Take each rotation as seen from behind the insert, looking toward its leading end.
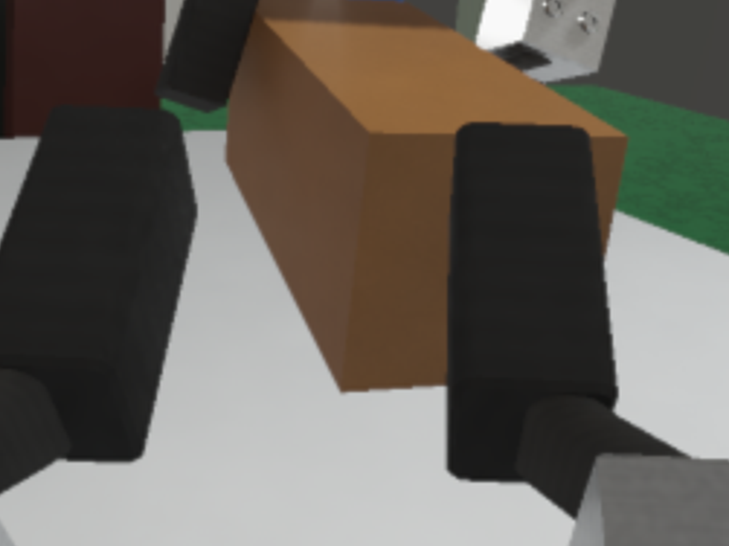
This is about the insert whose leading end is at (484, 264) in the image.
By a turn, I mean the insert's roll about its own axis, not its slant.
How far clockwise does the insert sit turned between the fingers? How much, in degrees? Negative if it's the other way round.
+17.3
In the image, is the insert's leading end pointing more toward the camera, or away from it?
Toward
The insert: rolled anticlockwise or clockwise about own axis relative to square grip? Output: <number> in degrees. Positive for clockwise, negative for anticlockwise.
+17.3
